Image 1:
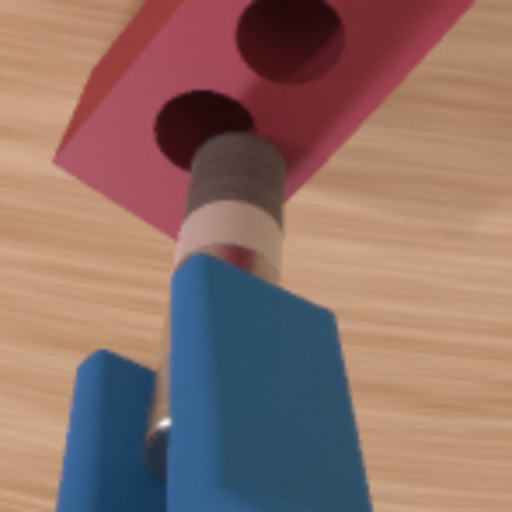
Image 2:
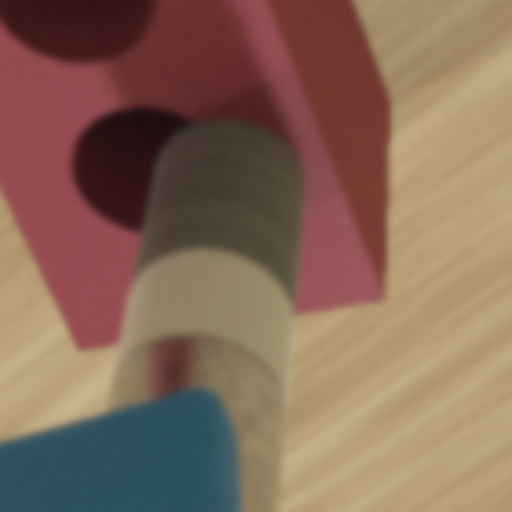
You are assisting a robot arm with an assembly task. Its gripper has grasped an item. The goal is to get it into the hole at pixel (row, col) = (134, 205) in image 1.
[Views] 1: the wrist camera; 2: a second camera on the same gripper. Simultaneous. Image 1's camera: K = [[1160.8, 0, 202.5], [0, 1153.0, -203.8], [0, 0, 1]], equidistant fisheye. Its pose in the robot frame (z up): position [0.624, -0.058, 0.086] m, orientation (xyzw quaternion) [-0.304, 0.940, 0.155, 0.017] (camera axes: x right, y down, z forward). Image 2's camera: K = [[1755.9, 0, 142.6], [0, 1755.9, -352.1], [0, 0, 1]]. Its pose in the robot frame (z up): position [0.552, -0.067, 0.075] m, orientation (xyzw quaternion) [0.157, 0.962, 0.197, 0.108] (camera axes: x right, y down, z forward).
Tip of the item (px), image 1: (238, 169)
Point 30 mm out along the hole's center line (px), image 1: (163, 312)
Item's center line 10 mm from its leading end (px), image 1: (233, 221)
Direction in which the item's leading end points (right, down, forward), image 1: [0.08, -0.26, 0.96]
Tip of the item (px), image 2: (230, 177)
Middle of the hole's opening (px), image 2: (150, 172)
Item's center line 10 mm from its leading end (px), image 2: (216, 277)
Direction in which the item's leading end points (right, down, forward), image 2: [0.14, -0.37, 0.92]
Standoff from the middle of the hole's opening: 0 mm
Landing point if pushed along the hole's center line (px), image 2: (231, 173)
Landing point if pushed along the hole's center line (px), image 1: (239, 167)

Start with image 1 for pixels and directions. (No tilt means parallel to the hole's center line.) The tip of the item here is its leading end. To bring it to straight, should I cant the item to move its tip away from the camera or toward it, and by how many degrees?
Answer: Tip toward the camera, 2°

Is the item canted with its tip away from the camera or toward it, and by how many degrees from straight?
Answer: Tip away from the camera, 2°

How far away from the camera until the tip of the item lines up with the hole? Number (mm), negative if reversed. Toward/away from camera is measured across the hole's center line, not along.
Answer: -4

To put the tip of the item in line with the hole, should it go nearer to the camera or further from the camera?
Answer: Nearer
